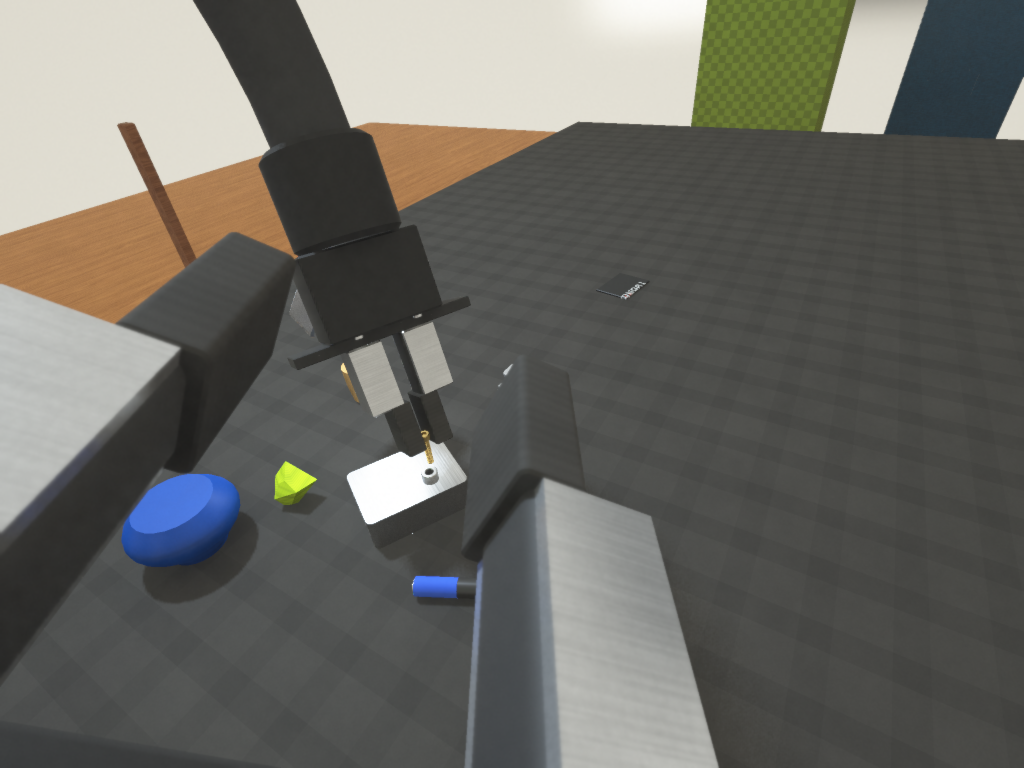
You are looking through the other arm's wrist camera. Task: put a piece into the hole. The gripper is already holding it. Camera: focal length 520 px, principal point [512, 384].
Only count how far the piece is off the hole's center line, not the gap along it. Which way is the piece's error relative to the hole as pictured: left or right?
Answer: Right
